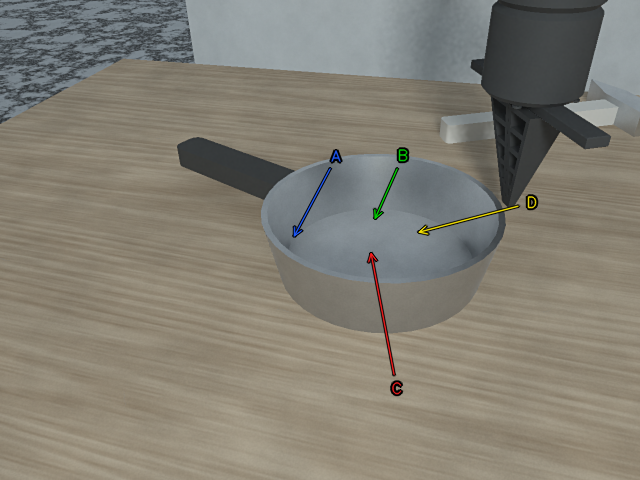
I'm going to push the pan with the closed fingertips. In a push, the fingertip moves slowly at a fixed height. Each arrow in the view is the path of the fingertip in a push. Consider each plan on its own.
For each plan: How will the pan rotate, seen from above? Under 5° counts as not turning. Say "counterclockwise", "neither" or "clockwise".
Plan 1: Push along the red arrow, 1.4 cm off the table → neither
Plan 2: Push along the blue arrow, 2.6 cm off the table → counterclockwise
